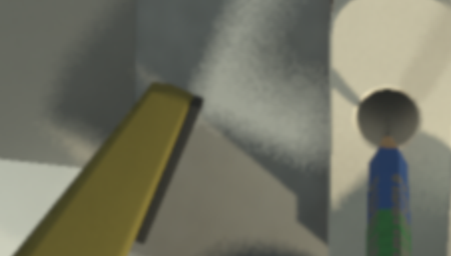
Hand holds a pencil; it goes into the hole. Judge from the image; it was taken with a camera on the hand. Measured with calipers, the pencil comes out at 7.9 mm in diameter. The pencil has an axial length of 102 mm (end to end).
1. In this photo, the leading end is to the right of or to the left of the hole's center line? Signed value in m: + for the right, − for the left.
0.0000
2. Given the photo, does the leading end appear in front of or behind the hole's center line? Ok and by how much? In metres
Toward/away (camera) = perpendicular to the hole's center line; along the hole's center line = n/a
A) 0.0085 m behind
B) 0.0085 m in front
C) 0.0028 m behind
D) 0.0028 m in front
C
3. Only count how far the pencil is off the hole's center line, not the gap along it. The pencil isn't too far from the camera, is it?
Yes, it is.
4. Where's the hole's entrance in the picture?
(387, 119)
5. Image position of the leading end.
(387, 134)
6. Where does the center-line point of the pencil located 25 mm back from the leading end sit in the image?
(388, 184)
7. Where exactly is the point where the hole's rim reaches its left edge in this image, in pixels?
(355, 119)
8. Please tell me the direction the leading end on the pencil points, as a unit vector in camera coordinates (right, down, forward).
[0.00, -0.50, 0.86]
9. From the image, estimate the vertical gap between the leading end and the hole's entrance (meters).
0.0012 m
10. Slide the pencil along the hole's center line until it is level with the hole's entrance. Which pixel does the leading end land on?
(387, 131)
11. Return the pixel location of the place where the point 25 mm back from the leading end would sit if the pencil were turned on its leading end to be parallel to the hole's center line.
(388, 184)
